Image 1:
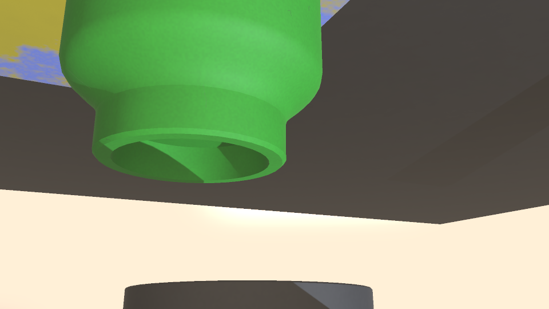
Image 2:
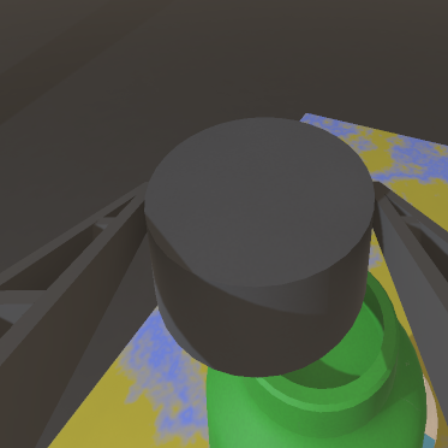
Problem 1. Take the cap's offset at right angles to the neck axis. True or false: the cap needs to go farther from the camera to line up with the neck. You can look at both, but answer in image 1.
True
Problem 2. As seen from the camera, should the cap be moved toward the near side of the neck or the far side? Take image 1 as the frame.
far
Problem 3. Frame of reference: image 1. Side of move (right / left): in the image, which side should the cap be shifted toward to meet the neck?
Left
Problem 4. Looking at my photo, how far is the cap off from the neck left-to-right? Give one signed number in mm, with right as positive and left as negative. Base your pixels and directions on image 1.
+16.0 mm
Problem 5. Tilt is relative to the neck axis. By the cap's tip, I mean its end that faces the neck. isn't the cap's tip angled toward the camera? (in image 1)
no
